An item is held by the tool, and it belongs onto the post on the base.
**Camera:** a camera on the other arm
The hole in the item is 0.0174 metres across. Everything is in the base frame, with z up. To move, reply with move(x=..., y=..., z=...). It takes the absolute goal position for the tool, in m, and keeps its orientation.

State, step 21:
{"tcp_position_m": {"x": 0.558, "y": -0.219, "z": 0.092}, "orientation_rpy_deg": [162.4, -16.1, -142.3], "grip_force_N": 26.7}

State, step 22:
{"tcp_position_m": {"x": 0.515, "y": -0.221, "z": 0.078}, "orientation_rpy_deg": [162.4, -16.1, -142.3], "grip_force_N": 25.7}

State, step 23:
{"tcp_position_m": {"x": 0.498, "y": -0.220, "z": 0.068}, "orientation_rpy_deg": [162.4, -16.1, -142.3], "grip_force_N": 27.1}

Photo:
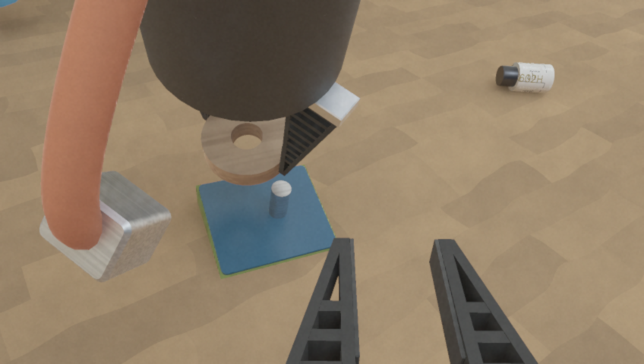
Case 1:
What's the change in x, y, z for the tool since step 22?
{"x": -0.017, "y": 0.001, "z": -0.010}

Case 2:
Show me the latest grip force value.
27.1 N

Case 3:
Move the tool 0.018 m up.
move(x=0.498, y=-0.220, z=0.086)
